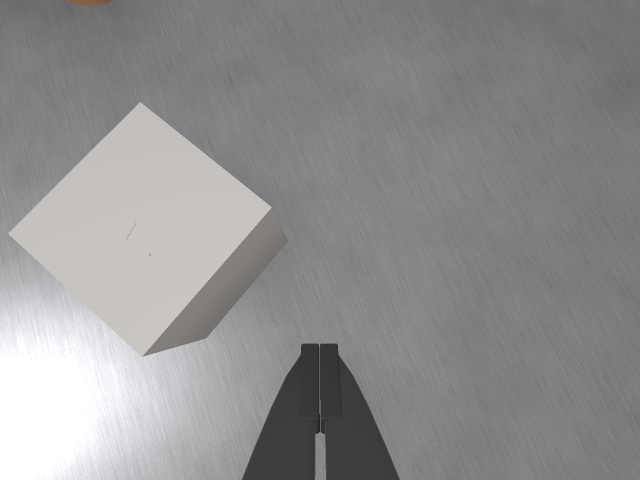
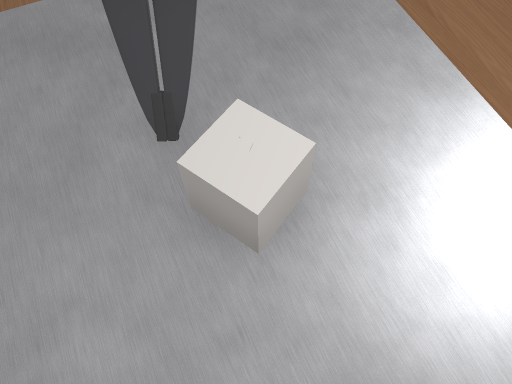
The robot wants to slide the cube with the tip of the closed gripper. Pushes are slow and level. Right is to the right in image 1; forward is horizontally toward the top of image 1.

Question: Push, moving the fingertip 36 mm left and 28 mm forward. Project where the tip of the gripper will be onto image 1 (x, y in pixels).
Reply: [229, 275]

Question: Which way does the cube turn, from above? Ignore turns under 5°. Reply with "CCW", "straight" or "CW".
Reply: straight

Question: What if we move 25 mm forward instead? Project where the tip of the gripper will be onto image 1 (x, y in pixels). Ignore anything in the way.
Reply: [319, 284]

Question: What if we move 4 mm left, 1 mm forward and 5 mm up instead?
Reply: [309, 349]

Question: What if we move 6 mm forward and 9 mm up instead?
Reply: [319, 335]

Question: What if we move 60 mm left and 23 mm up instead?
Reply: [130, 359]

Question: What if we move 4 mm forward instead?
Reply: [319, 338]

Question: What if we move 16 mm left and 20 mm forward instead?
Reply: [278, 297]
